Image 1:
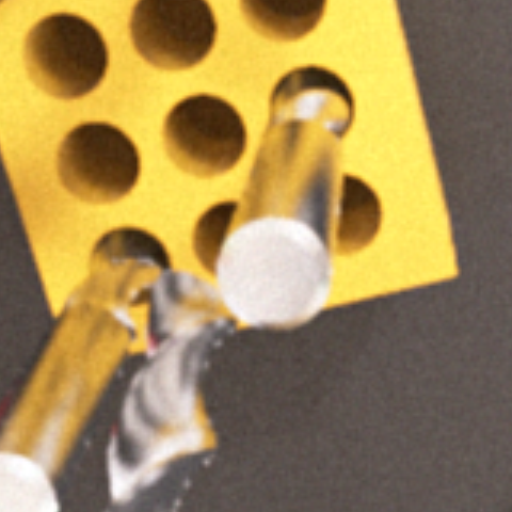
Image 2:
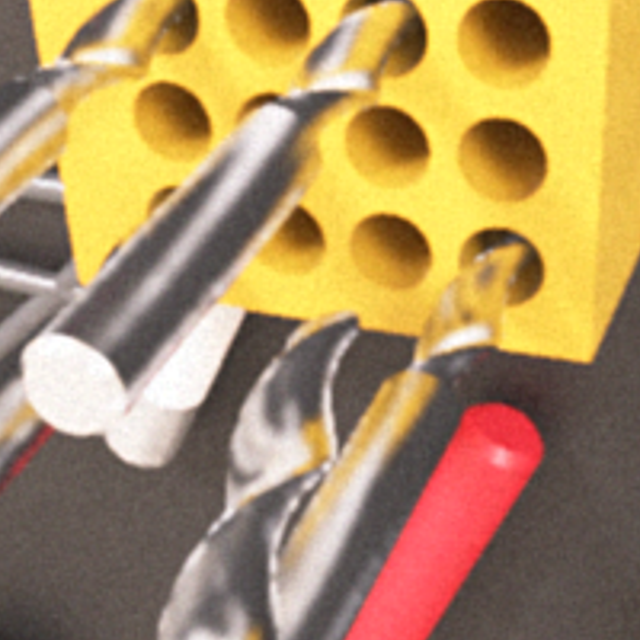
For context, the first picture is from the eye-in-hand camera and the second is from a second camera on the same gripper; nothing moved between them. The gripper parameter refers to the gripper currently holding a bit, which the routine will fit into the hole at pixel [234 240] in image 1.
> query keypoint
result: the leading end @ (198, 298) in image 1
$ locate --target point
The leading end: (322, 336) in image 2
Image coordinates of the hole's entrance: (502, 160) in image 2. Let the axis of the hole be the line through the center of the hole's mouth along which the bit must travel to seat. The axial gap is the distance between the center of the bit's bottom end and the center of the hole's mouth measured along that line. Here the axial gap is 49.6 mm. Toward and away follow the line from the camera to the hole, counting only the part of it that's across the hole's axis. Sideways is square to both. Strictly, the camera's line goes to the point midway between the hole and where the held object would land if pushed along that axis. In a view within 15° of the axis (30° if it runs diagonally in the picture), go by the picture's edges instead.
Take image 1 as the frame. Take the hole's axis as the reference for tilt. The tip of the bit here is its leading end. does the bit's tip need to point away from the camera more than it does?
yes
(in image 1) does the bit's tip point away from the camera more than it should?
no
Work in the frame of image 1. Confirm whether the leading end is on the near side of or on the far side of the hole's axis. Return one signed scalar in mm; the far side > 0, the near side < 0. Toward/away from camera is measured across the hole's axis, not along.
-6.2
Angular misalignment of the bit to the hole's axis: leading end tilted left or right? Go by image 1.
left
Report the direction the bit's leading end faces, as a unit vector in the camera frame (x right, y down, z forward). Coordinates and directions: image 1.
[0.05, -0.47, 0.88]
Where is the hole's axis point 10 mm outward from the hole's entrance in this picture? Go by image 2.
(480, 195)
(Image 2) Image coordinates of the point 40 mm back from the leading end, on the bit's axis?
(236, 586)
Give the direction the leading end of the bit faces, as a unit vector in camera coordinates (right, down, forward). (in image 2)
[0.20, -0.64, 0.74]
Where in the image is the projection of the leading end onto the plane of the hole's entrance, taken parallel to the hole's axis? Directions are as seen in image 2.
(457, 142)
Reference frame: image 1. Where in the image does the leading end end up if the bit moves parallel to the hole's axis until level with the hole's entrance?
(235, 198)
